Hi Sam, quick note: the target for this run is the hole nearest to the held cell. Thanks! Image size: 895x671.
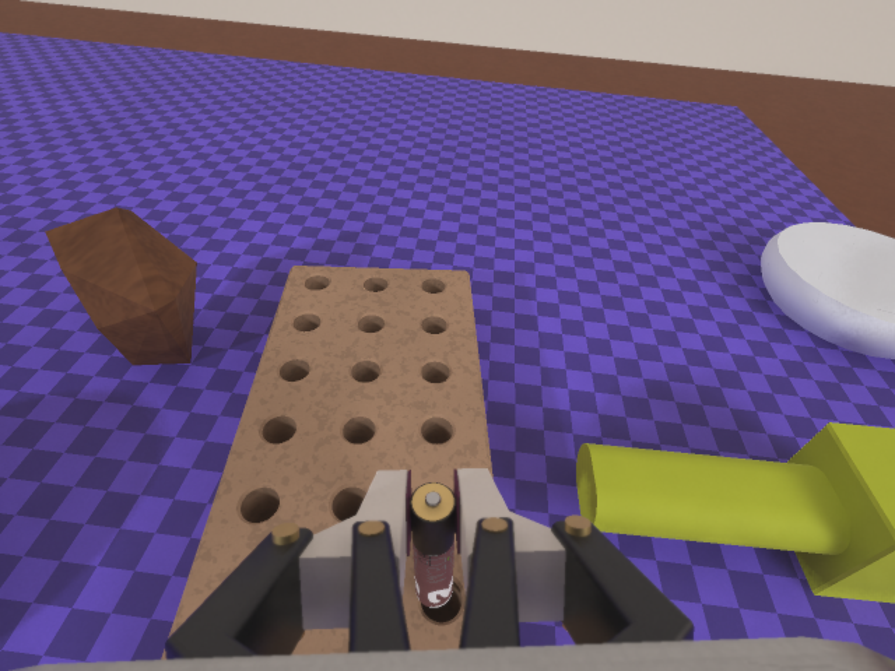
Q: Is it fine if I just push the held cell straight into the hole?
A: No. Tilt the held cell's tail end 4 deg to the right and 5 deg toward the viewer, pivoting on its leading end. Move the held cell 2.4 mm to the right and 1.8 mm toward the viewer. Then push it straight in.

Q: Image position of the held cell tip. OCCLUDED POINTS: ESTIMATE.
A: (434, 588)

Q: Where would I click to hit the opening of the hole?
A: (441, 597)

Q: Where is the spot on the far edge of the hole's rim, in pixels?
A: (444, 575)

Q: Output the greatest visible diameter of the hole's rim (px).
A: 46

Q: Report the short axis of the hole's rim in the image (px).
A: 42

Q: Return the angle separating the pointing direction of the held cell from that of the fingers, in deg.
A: 60

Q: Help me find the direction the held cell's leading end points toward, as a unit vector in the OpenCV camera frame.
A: [-0.01, 0.78, 0.62]

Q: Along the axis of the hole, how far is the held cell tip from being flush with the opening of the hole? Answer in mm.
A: 0.7 mm

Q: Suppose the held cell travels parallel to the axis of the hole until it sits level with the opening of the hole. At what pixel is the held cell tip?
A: (434, 589)

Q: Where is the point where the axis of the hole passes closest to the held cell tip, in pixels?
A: (441, 597)
